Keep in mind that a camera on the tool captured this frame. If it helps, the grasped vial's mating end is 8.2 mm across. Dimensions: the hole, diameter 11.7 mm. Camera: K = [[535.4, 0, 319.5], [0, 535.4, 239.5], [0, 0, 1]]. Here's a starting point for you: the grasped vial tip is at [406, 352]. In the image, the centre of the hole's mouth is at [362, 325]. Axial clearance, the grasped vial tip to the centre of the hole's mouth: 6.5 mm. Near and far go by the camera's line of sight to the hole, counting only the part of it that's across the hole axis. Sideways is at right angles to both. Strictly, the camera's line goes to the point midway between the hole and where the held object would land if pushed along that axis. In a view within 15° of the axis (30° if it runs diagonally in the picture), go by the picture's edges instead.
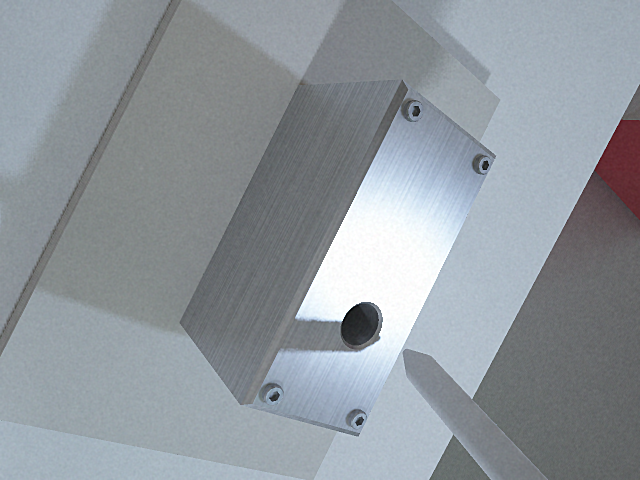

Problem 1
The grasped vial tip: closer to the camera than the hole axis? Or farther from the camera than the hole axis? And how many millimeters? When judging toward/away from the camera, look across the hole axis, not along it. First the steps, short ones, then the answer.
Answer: Leading end at [406, 352], hole at [362, 325]
Gap along the axis ≈ 6.5 mm
Pushed straight in, it lands at [391, 342]
Its miss has a component of 33.7 px farther from the camera
Scale that way ≈ 2.83 px/mm
Offset = 33.7 / 2.83 = 11.9 mm
=> farther, 11.9 mm

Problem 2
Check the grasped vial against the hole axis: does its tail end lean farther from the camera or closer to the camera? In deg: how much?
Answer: closer, 1°

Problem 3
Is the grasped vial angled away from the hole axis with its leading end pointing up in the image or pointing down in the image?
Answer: up
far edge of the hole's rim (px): [376, 334]
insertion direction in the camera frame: [-0.48, -0.22, 0.85]
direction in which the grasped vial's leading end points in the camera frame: [-0.35, -0.37, 0.86]
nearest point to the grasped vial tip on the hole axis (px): [376, 334]
